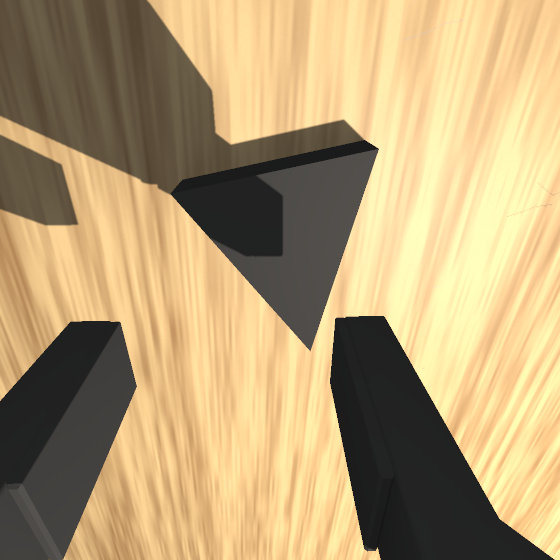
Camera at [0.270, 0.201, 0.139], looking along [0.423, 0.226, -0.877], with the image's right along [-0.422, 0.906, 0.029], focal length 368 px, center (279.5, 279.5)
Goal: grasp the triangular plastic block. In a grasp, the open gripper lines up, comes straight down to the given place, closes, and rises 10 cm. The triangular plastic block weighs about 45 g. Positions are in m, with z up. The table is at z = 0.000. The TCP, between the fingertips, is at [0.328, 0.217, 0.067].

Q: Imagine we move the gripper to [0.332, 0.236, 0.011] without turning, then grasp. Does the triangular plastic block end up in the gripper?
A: Yes.

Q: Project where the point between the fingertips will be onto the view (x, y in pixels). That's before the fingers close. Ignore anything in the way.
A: [285, 282]

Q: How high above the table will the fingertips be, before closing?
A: 0.011 m
